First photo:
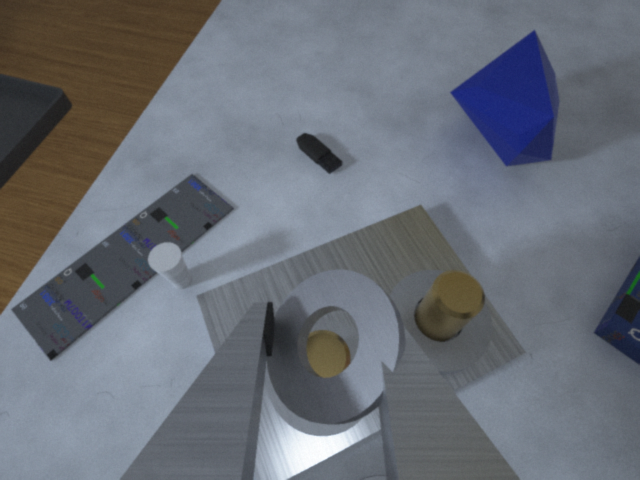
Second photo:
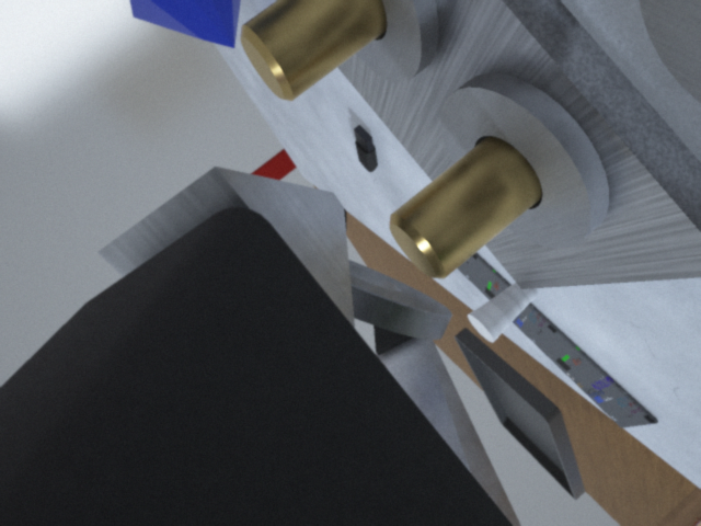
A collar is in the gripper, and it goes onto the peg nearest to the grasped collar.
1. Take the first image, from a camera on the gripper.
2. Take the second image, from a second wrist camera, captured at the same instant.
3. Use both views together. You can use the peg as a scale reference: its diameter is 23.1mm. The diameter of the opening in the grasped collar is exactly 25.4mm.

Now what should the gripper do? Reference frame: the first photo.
Swing the collar's back end 31° right, pivoting on its leading end. Move the collar 4.7 mm left and 1.0 mm down in the image. Then push it straight on.
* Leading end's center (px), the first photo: (335, 344)
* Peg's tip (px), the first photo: (322, 356)
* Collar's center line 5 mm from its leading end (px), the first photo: (328, 341)
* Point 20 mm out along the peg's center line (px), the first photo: (322, 343)
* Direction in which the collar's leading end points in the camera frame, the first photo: [0.51, 0.40, 0.76]
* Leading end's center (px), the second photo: (358, 272)
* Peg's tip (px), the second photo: (411, 251)
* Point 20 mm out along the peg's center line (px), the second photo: (355, 296)
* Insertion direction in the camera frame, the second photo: [0.78, -0.62, 0.09]
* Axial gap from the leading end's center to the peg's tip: 15.3 mm
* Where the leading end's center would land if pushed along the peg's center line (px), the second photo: (401, 237)
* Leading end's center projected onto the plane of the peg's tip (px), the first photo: (334, 353)
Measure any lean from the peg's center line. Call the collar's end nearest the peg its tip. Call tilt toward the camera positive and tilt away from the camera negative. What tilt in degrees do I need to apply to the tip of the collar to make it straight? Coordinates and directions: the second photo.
-13°
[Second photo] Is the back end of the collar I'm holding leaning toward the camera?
No.
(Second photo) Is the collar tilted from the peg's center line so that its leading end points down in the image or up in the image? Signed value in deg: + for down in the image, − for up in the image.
-28
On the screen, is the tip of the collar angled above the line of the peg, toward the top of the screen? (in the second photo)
Yes
